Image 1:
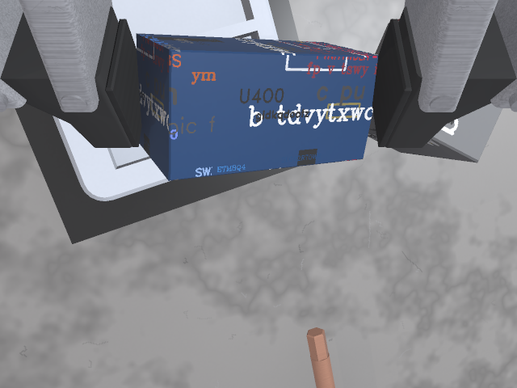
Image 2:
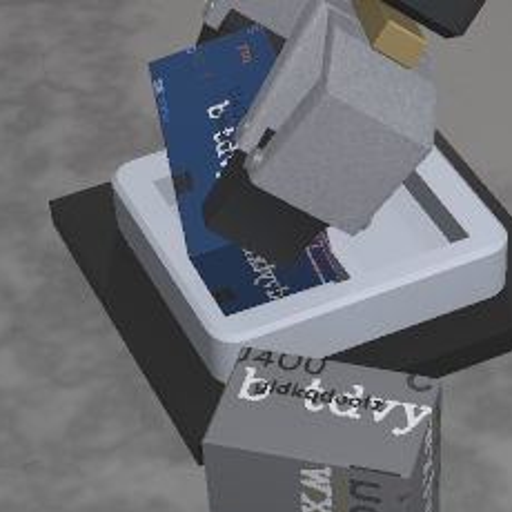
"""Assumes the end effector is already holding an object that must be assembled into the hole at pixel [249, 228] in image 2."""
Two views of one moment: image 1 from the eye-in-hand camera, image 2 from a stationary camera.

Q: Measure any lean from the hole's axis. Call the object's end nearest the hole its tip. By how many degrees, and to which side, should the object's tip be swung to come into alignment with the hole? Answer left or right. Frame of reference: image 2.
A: 14 degrees, left
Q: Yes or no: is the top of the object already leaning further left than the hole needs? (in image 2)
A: yes
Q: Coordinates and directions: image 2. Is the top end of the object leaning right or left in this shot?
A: Left.
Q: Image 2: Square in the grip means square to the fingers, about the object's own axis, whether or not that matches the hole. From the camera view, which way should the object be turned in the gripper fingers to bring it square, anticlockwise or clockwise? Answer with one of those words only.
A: anticlockwise
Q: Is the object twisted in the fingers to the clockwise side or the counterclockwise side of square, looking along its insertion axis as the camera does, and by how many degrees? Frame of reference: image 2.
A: the clockwise side, 6 degrees
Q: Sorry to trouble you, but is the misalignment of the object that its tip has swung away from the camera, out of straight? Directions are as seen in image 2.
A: Yes
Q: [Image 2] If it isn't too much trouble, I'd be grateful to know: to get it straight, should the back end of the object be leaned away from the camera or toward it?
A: Away
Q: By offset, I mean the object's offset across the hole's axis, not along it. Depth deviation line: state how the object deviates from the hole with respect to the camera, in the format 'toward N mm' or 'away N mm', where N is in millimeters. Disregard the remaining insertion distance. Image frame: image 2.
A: toward 11 mm
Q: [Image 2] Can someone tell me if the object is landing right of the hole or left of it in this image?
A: It's landing right of it.
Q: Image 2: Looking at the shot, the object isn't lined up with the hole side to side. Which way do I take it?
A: Left
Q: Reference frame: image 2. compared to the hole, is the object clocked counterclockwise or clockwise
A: clockwise
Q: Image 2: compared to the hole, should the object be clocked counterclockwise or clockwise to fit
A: counterclockwise
